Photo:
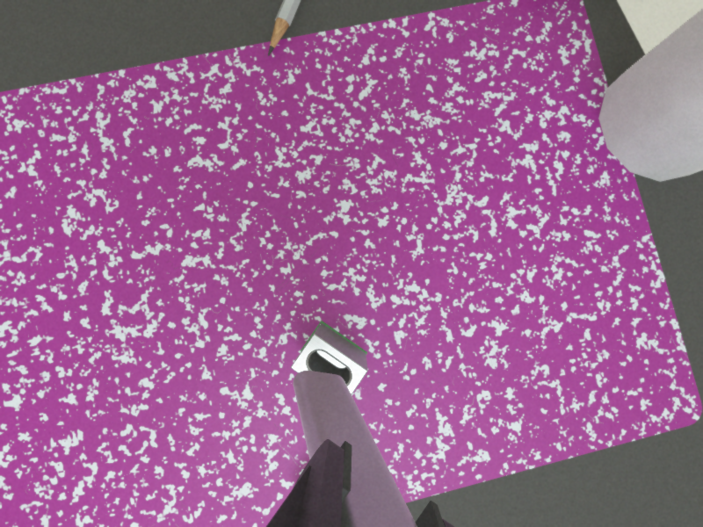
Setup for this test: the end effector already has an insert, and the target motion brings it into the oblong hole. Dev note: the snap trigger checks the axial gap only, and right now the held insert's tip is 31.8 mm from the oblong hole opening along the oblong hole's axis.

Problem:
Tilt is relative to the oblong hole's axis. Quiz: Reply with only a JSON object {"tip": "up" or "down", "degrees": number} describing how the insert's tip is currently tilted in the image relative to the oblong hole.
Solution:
{"tip": "up", "degrees": 9}
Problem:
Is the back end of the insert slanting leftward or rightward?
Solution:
It slants rightward.
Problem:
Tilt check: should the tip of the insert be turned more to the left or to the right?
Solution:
right
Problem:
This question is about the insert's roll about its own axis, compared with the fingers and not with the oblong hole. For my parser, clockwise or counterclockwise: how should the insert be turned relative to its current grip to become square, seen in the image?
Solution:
clockwise
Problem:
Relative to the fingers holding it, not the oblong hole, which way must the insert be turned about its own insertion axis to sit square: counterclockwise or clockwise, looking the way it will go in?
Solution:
Clockwise
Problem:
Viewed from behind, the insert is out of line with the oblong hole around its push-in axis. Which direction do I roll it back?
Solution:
Clockwise
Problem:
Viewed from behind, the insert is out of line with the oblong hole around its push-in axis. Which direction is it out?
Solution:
Counterclockwise
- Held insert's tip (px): [319, 384]
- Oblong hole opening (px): [329, 369]
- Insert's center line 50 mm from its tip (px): [343, 451]
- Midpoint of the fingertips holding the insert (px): [371, 500]
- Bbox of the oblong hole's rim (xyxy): [307, 351, 350, 387]
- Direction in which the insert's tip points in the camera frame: [-0.20, -0.14, 0.97]
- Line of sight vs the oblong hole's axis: 11 deg
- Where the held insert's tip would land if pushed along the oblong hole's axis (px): [324, 367]
